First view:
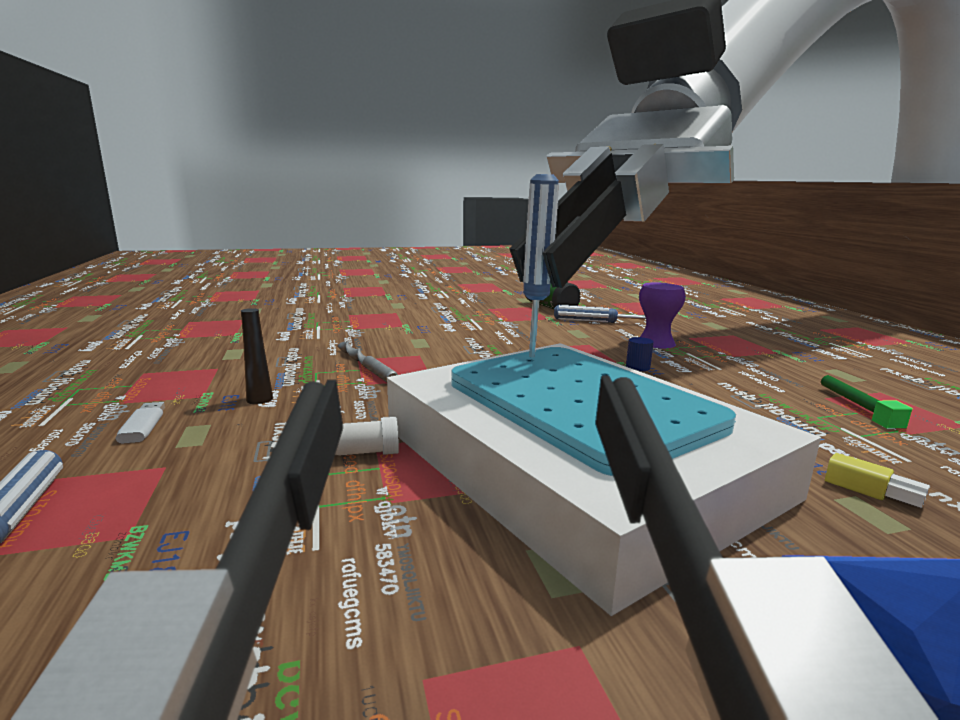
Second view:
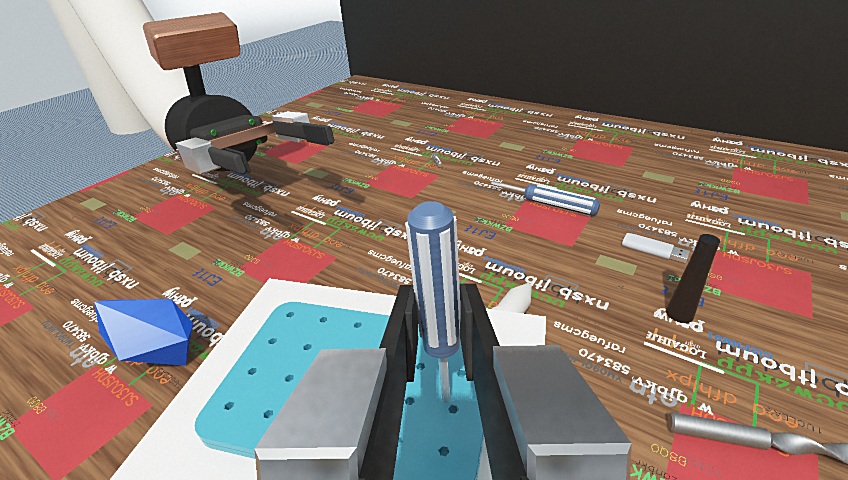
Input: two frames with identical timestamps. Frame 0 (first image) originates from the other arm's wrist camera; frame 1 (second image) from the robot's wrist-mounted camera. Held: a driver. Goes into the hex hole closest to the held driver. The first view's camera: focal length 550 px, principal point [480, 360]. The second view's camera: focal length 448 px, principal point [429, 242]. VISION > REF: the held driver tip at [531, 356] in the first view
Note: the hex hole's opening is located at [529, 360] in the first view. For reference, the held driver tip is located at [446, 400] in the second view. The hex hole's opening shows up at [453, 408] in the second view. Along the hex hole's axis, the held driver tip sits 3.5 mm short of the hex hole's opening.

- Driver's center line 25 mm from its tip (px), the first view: [534, 317]
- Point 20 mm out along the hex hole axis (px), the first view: [531, 329]
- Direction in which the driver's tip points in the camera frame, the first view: [-0.04, 0.94, 0.34]
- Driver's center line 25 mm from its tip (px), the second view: [443, 365]
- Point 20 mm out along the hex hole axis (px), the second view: [452, 382]
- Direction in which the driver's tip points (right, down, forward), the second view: [0.07, 0.81, 0.59]
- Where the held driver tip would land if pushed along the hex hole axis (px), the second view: [446, 404]
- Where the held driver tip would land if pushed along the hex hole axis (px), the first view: [531, 362]

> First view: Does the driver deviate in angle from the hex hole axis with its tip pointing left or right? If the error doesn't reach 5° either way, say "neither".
neither

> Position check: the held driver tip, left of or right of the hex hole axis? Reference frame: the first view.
Right

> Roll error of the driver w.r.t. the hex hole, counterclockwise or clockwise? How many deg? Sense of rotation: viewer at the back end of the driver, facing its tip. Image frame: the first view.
Can't tell exactly from this view: probably between 11° clockwise and 18° counterclockwise. I'd look again from closer, or from another side.

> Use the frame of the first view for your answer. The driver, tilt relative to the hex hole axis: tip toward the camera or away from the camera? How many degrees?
Away, 1°

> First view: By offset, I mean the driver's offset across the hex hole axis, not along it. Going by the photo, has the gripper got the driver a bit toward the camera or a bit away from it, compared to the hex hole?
A bit toward the camera, 4 mm.

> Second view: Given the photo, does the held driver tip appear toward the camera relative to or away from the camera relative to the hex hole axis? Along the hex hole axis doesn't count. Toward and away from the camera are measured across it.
Away
